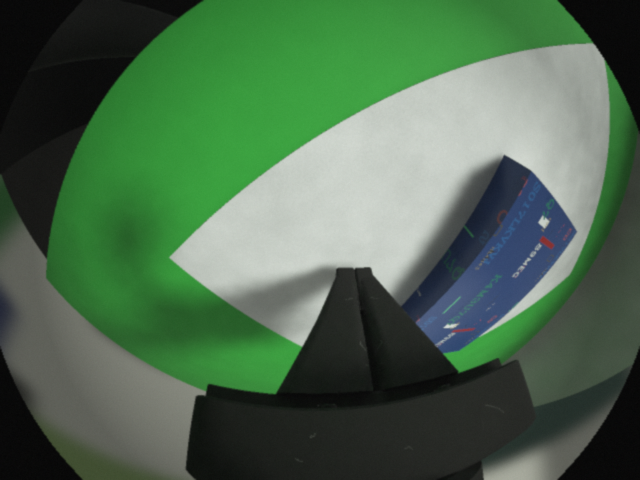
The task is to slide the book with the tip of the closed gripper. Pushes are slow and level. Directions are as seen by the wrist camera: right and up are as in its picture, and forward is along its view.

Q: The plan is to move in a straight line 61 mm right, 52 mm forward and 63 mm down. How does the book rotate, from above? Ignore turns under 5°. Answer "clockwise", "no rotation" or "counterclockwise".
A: counterclockwise
